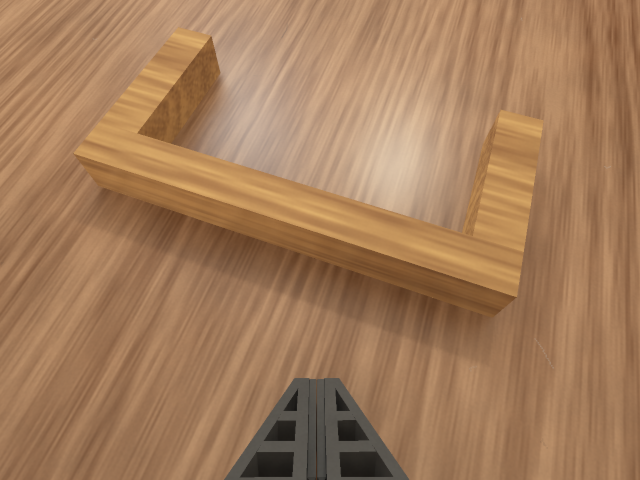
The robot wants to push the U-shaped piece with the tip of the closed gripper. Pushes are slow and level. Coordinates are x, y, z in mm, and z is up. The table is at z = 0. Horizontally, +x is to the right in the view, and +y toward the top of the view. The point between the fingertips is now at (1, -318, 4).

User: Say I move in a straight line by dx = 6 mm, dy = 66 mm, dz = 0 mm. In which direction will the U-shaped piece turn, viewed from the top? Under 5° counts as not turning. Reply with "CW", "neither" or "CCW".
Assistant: CCW
